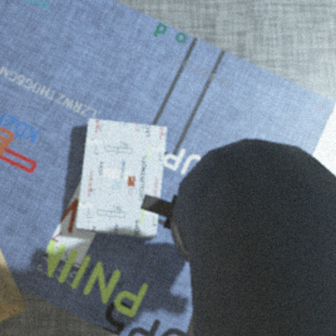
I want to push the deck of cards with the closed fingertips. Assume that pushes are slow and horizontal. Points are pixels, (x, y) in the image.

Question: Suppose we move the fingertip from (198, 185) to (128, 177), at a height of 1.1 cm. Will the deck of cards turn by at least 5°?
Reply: No
